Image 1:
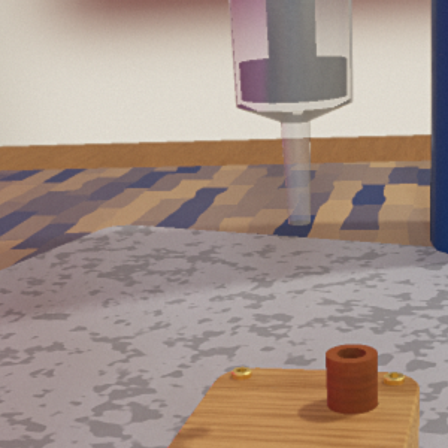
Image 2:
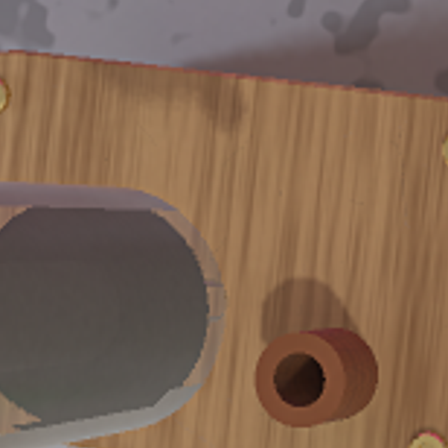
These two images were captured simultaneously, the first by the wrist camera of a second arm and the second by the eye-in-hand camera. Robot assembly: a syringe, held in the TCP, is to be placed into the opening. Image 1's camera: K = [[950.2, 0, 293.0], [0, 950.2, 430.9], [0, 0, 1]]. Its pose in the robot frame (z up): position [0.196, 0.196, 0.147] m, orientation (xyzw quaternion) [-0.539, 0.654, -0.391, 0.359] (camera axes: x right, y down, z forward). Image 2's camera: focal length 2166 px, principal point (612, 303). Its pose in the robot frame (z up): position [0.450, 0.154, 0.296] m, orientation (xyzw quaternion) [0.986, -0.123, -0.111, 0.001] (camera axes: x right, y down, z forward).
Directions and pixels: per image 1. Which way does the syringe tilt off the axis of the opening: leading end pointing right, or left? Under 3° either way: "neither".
neither

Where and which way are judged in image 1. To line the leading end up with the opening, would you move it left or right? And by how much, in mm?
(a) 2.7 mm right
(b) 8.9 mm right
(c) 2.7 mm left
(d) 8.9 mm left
b

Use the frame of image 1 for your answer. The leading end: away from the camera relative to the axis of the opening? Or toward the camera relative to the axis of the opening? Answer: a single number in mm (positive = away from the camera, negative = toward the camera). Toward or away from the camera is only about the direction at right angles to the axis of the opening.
1.3

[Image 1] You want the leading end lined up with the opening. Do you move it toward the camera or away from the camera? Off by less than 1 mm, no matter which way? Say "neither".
toward

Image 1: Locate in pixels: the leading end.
(299, 222)

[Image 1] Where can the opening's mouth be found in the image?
(351, 353)

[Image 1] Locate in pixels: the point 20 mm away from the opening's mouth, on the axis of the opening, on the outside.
(349, 252)

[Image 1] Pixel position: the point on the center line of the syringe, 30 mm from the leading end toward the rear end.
(292, 48)

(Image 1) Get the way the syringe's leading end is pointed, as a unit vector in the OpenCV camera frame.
[0.05, 0.90, 0.43]

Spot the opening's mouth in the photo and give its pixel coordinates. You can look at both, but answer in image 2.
(299, 380)

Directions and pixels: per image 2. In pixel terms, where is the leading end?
(207, 301)

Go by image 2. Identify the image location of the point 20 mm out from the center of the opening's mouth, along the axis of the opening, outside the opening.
(225, 393)

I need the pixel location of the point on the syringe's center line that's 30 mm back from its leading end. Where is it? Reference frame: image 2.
(62, 312)

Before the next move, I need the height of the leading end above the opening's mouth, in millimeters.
25.7 mm

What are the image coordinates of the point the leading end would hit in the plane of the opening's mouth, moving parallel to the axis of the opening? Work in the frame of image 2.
(304, 294)

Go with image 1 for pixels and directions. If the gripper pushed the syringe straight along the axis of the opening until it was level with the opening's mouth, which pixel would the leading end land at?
(305, 352)

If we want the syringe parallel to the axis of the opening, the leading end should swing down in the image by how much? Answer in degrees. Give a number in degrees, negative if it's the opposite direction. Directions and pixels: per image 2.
0.2

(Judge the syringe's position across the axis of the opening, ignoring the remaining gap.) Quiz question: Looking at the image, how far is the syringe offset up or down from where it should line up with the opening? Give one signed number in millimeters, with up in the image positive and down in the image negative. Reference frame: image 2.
+8.9 mm

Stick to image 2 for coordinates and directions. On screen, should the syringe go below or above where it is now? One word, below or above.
below
